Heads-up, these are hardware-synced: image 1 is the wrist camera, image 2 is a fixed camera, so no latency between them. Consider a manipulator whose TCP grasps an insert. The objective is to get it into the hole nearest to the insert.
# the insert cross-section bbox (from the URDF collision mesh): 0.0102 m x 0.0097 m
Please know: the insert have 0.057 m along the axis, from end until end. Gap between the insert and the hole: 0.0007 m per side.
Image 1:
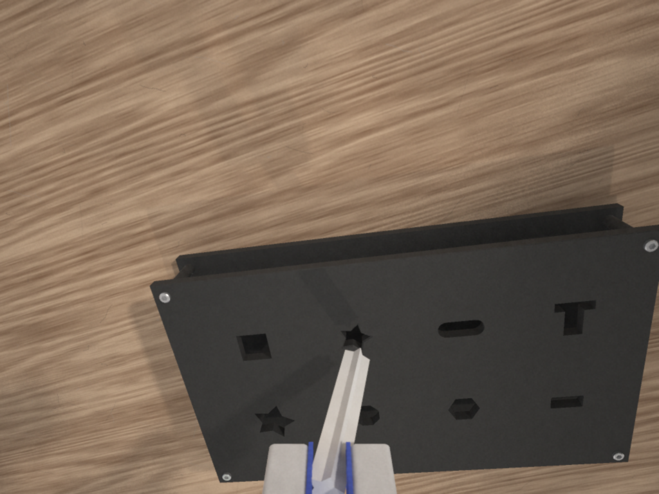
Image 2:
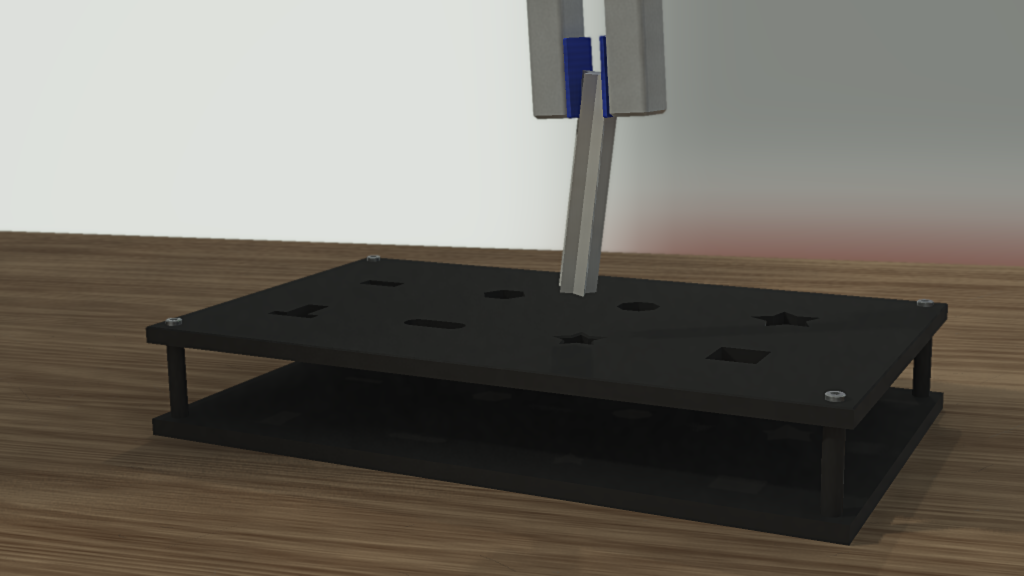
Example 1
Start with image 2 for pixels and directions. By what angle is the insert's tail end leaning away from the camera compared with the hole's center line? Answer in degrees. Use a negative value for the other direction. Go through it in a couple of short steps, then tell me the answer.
If it were straight, the insert would be seen about 78° from end-on
It's seen about 73° from end-on
Its tail end leans 78 - 73 = 5° towards the camera, so its tip points away from the camera
=> -5
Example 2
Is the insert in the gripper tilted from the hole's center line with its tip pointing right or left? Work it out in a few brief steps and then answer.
Tip at (575, 290)
50 mm back along its center line: (597, 101)
If it were straight, that would be at (574, 98)
The difference has a component of 22.5 px right
At about 3.96 px/mm, that's 22.5 / 3.96 = 5.7 mm
Its tail end leans asin(5.7 / 50) = 7° that way, so its tip points left
=> left
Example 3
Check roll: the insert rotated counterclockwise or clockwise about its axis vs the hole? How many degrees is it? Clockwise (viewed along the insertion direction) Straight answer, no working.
9 degrees clockwise
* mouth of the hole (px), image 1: (354, 338)
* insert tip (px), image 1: (356, 357)
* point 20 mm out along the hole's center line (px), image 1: (354, 370)
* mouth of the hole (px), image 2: (578, 338)
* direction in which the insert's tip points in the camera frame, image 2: [-0.10, 0.95, 0.29]
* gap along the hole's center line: 13.0 mm
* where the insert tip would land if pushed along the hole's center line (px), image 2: (576, 338)
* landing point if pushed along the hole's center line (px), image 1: (356, 338)
